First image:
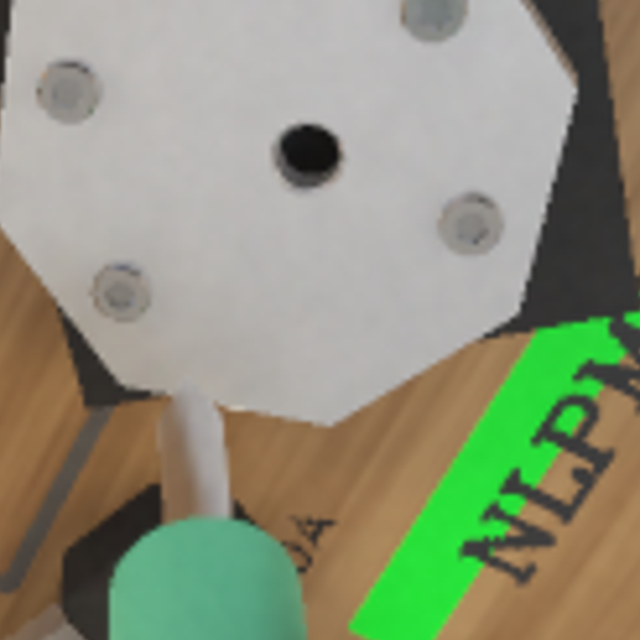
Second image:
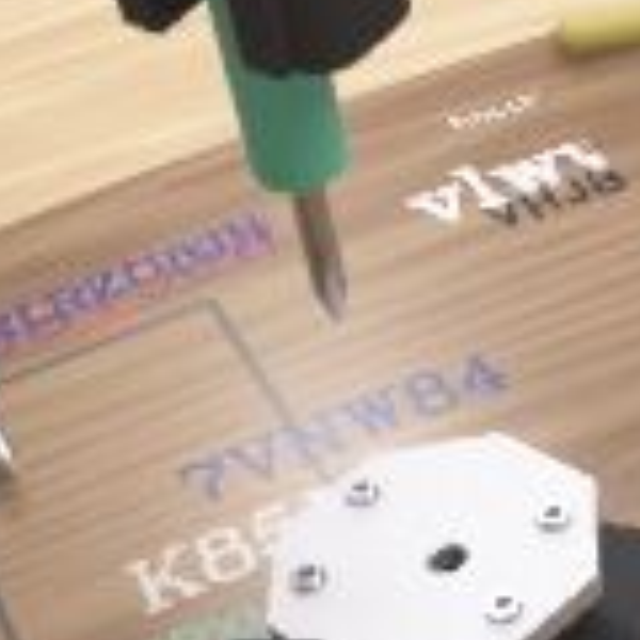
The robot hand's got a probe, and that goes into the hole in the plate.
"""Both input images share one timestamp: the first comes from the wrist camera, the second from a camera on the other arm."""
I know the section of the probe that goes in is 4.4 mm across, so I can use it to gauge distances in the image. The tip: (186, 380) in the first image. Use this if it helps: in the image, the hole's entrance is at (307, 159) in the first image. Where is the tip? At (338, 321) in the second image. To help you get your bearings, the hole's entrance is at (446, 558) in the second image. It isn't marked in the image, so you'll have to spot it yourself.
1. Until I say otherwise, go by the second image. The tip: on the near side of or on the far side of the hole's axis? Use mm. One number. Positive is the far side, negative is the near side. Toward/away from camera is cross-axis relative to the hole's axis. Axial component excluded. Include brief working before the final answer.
The second image: tip at (338, 321), hole at (446, 558)
The first image: tip at (186, 380), hole at (307, 159)
Let g be the gap along the axis, d the offset away from the second image's camera, and s the offset to the right in the second image
s ≈ -3.7 mm
In the second image it looks 33.2 mm out along the axis: 0.75 g + 0.66 d + 0.01 s = 33.2
In the first image it looks -3.7 mm across the axis (right is positive): -0.91 d + 0.42 s = -3.7
Solving: g = 42.2 mm, d = 2.4 mm
=> 2.4

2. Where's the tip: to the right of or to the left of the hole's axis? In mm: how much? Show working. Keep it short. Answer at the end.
Tip at (338, 321), hole at (446, 558)
Gap along the axis ≈ 42.3 mm
Pushed straight in, it lands at (418, 555)
Its miss has a component of 26.1 px left
Scale that way ≈ 7.08 px/mm
Offset = 26.1 / 7.08 = 3.7 mm
=> 3.7 mm left

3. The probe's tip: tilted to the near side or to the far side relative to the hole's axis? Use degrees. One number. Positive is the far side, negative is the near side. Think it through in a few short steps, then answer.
Tip at (338, 321)
30 mm back along its center line: (296, 145)
If it were straight, that would be at (272, 125)
The difference has a component of 22.0 px to the near side
At about 3.96 px/mm, that's 22.0 / 3.96 = 5.6 mm
Its tail end leans asin(5.6 / 30) = 11° that way, so its tip points to the far side
=> 11

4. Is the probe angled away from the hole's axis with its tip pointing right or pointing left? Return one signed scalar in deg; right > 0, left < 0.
-4
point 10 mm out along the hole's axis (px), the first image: (294, 201)
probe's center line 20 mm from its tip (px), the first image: (199, 531)
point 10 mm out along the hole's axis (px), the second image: (429, 506)
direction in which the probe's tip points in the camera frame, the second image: [0.11, 0.52, 0.85]
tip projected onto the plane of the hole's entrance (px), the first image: (258, 173)

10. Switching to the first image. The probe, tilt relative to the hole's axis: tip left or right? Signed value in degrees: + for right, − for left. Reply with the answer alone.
-11

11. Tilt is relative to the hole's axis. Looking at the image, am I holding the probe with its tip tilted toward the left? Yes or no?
Yes
